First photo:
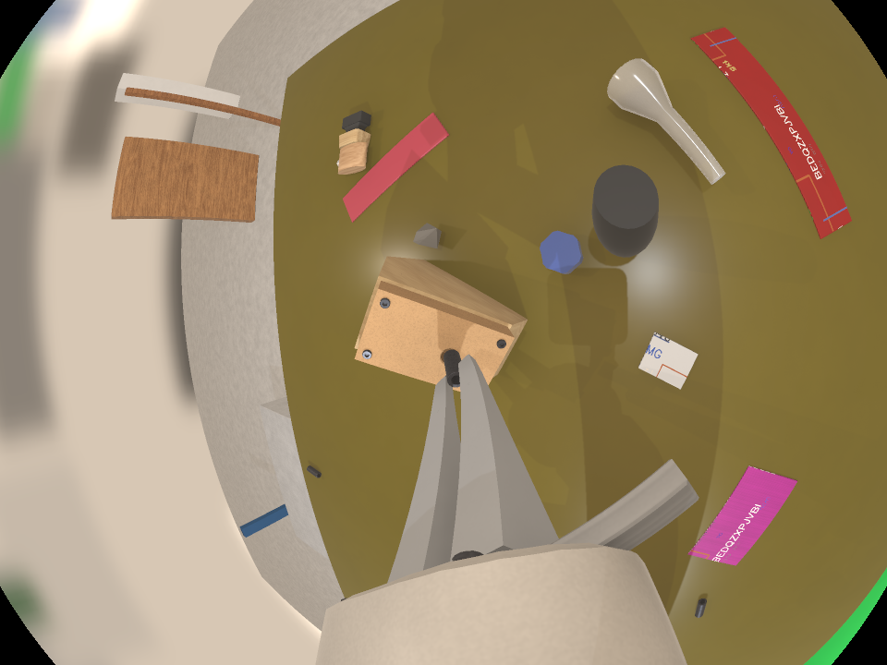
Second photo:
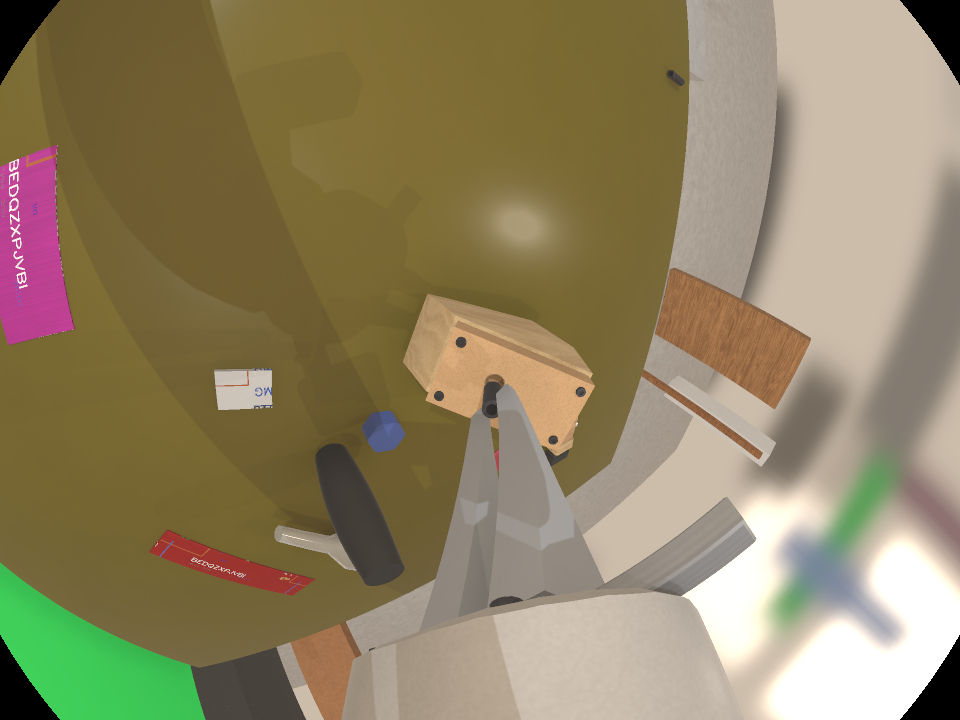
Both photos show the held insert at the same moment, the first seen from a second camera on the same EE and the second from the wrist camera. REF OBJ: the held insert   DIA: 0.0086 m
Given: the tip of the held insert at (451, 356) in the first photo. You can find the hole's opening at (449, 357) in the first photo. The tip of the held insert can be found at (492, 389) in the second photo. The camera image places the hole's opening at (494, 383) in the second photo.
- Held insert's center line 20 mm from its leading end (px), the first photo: (456, 378)
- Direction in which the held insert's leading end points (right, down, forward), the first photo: [-0.08, -0.43, 0.90]
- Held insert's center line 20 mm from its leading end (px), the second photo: (492, 408)
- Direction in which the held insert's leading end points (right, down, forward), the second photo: [0.05, -0.32, 0.95]
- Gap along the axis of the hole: 0.30 cm
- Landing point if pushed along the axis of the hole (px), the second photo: (492, 387)
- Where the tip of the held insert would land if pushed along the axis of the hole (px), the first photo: (451, 354)
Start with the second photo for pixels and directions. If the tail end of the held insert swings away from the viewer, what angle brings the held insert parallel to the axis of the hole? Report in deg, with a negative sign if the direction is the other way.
0
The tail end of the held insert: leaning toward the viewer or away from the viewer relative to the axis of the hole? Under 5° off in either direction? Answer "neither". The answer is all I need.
neither
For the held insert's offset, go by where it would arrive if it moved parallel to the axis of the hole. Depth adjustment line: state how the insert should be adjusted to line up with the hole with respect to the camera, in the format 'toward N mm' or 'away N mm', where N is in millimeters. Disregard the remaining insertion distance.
toward 1.8 mm
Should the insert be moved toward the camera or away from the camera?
toward the camera
